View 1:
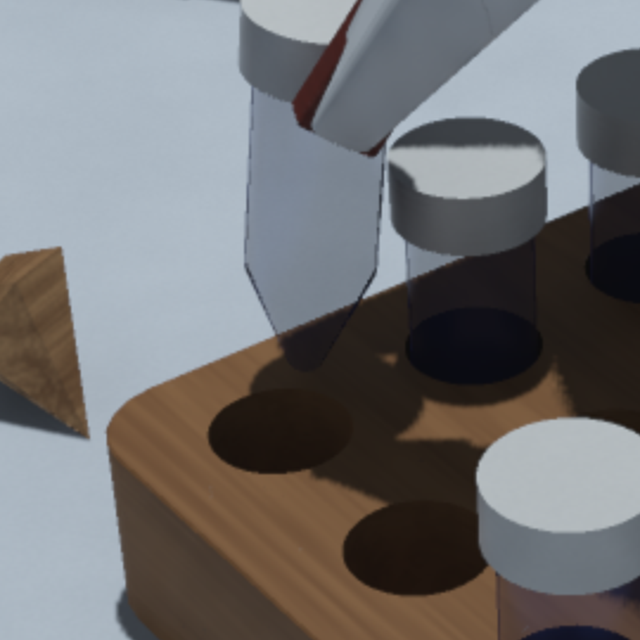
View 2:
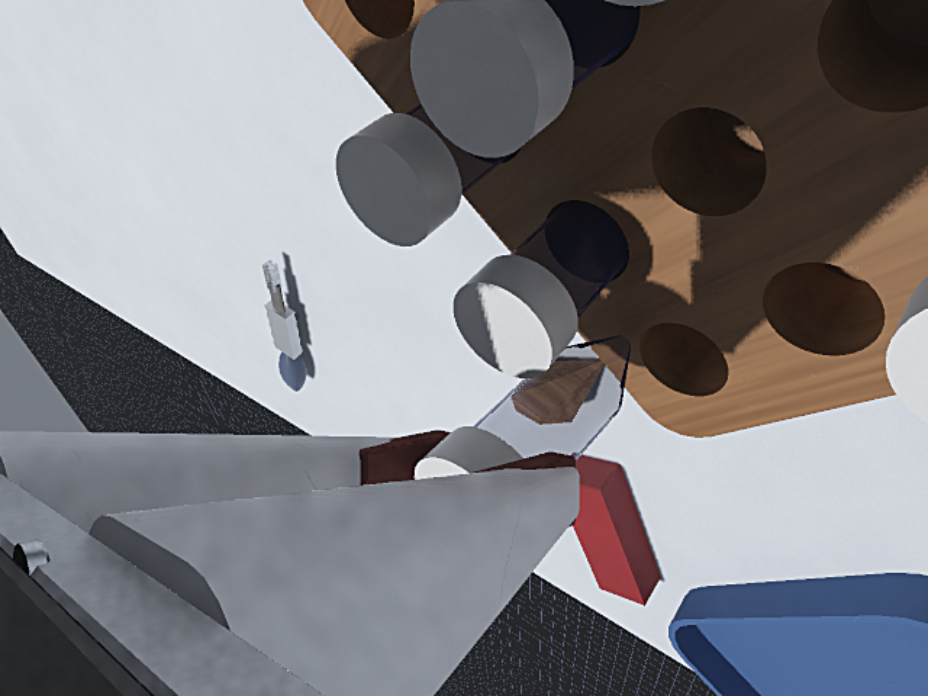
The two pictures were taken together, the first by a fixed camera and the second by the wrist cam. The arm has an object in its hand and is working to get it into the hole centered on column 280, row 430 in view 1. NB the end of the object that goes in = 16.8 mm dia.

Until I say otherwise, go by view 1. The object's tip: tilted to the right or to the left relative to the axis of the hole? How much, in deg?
Left, 7 deg
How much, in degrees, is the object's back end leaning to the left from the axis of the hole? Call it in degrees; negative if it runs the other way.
-7
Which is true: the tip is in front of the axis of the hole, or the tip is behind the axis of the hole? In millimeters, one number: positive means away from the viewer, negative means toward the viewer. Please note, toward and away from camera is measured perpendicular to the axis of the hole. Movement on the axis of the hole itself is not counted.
11.4
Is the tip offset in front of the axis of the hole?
No
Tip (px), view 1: [304, 362]
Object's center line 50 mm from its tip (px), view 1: [325, 18]
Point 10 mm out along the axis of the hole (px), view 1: [274, 365]
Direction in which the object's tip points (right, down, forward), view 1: [-0.13, 0.83, 0.54]
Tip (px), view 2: [621, 344]
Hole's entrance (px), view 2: [682, 360]
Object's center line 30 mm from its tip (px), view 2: [538, 429]
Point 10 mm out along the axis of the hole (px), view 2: [660, 392]
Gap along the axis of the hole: 2.2 mm
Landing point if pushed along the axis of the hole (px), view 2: [626, 338]
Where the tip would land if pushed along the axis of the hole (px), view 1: [306, 376]
